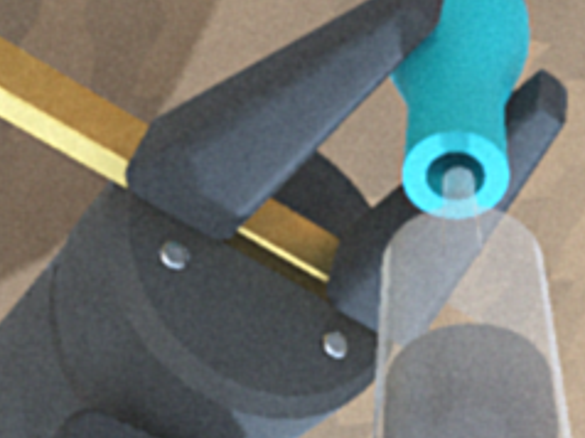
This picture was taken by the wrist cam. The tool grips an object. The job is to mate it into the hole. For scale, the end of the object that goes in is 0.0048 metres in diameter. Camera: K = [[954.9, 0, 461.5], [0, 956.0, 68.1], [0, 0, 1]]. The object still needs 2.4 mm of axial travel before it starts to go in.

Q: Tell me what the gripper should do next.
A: It's lined up and straight, so slide it straight in.
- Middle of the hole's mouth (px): (455, 176)
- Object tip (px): (458, 179)
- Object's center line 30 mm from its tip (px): (466, 348)
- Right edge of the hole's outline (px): (486, 176)
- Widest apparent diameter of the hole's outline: 61 px
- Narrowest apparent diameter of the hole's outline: 49 px
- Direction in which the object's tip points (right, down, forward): [-0.03, -0.49, 0.87]
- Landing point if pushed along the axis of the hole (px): (458, 168)
